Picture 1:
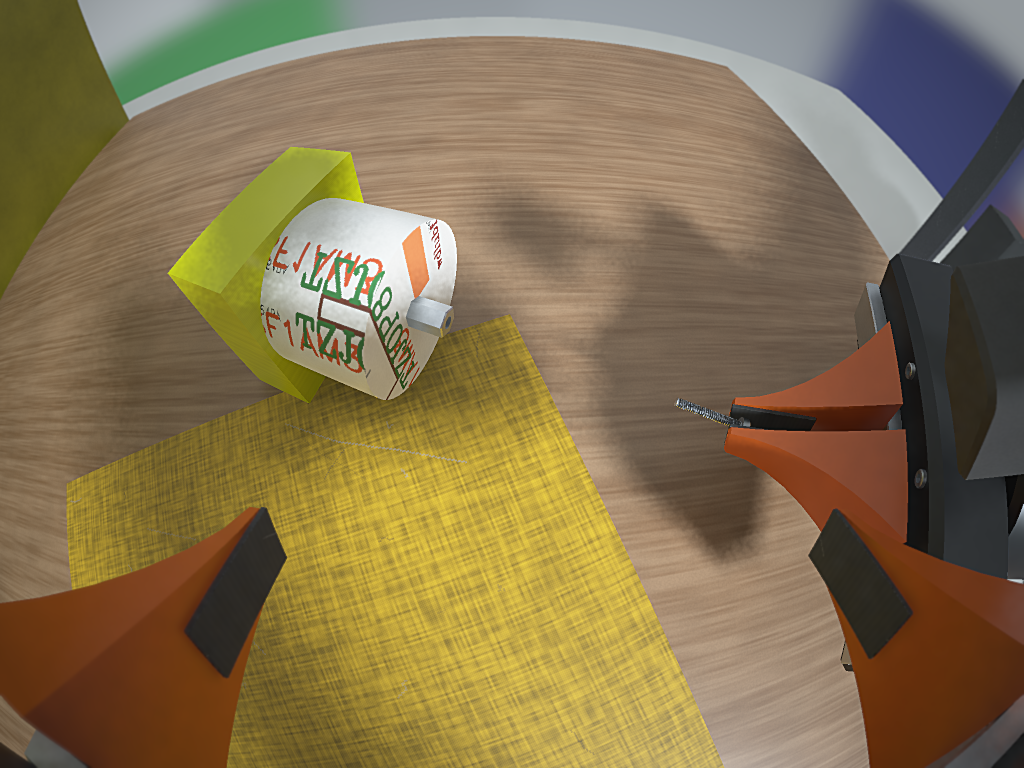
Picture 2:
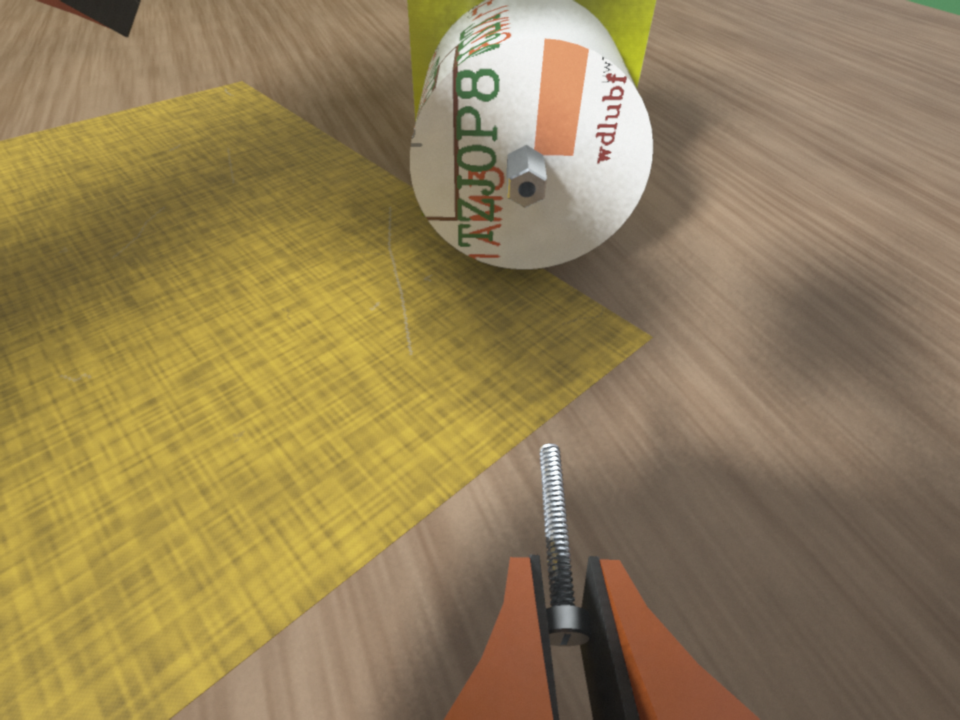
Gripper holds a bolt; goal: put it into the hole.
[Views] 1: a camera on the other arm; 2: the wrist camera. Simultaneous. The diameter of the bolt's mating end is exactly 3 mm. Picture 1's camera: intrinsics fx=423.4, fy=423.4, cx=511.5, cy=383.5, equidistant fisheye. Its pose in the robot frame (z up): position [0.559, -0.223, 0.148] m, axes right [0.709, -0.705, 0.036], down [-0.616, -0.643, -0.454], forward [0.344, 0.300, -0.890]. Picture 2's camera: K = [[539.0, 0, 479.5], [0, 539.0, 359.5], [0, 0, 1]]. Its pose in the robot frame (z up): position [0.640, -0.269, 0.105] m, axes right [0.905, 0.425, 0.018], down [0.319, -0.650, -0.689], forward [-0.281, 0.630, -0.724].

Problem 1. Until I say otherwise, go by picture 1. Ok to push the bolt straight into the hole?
Yes. It's lined up and straight, so guide it straight in.
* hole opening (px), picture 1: (448, 322)
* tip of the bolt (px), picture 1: (676, 401)
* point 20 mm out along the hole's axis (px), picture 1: (508, 342)
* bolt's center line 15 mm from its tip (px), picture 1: (719, 418)
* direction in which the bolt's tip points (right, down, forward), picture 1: [-0.93, -0.34, 0.13]
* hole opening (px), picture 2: (526, 189)
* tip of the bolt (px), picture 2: (549, 448)
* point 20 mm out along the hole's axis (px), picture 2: (531, 237)
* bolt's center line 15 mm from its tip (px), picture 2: (558, 551)
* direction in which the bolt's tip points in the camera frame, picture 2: [0.02, -0.73, 0.69]
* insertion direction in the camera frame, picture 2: [0.02, -0.72, 0.69]
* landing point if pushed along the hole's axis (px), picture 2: (526, 187)
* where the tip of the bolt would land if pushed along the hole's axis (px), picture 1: (447, 321)
